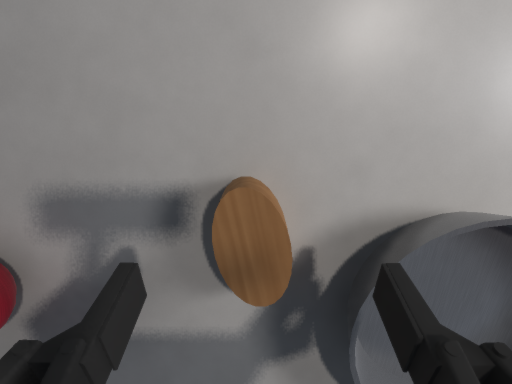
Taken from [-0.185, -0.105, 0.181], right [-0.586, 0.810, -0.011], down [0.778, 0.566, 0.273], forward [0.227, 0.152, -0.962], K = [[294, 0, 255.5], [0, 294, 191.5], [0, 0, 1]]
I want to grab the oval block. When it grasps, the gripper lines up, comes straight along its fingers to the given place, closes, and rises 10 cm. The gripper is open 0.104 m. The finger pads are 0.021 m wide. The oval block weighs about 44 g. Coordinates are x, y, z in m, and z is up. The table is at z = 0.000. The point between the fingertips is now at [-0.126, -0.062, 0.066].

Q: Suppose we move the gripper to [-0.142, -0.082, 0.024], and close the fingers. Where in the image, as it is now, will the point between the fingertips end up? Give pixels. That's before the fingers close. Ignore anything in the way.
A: [248, 198]

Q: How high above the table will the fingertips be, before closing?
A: 0.024 m

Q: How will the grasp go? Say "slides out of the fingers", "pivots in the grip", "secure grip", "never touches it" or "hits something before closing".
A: secure grip
